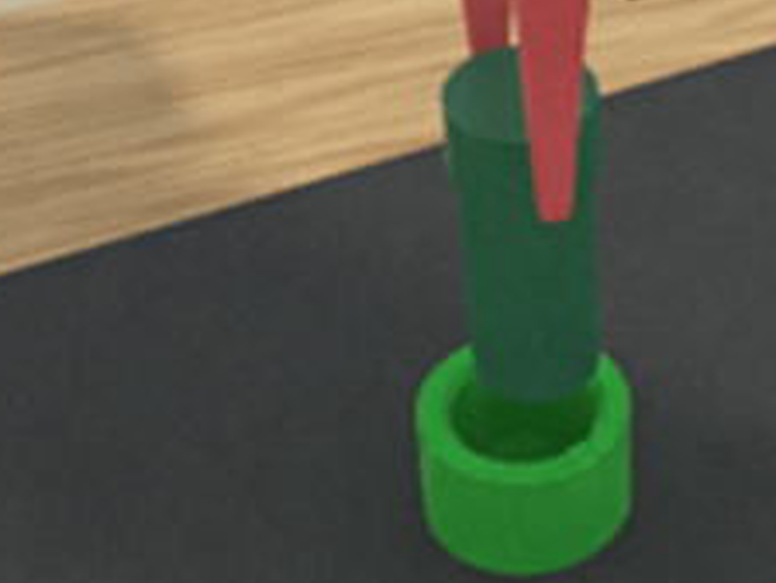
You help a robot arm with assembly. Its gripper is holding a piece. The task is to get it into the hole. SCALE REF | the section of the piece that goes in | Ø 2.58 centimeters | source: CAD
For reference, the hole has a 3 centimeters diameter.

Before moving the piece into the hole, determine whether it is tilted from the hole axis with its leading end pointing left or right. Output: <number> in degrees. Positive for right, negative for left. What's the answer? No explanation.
+1
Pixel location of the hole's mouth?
(523, 403)
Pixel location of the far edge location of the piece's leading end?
(535, 326)
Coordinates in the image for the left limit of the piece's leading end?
(482, 367)
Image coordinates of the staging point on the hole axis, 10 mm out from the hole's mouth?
(521, 368)
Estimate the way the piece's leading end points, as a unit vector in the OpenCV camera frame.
[-0.04, 0.79, 0.61]
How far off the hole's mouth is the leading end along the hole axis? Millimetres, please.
9.9 mm
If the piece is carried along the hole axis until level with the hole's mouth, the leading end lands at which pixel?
(538, 398)
